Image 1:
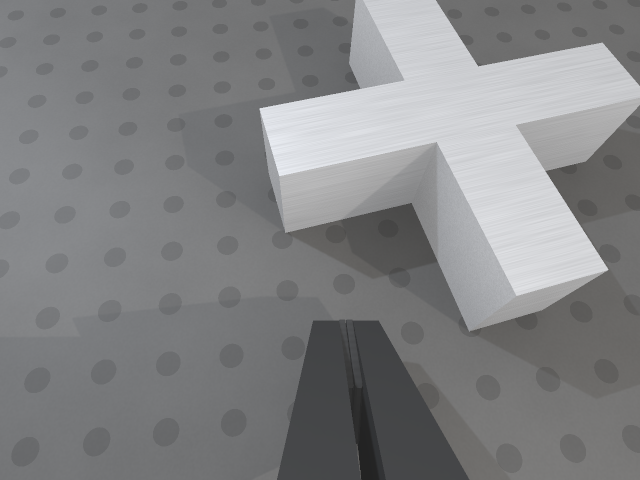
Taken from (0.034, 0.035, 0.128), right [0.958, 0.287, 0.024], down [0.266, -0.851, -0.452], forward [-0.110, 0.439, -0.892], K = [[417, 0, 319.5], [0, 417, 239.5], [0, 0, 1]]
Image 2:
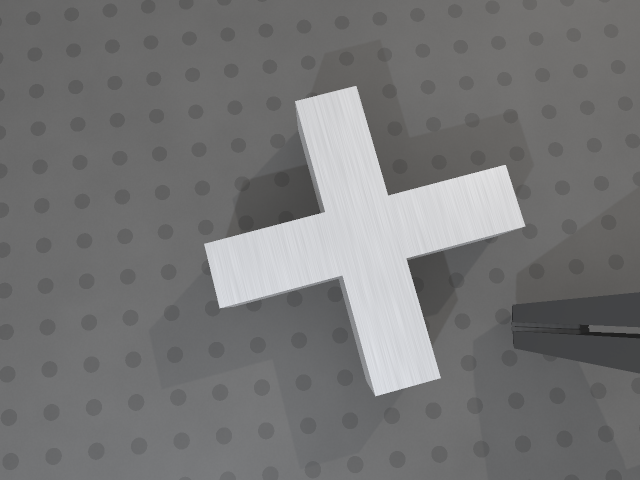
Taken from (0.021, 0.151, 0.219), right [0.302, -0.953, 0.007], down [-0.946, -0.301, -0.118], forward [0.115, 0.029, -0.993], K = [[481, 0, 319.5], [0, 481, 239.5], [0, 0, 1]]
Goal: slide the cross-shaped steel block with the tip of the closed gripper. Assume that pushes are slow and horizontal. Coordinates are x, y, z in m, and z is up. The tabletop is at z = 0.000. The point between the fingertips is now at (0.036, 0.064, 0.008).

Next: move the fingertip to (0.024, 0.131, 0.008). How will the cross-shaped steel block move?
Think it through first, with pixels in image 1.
The push goes from (344, 345) to (362, 154).
In image 1, it goes mostly up.
The center of mass is at (443, 138). Projected to the push's height, it's at (436, 154).
The push's line passes left of the center of mass.
Pushing up, left of the center of mass, turns it clockwise.
Answer: It slides, and turns clockwise by about 20° (seen from above).

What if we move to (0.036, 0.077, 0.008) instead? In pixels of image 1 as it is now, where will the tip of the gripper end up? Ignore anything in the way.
(355, 302)

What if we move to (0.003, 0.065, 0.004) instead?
(243, 312)
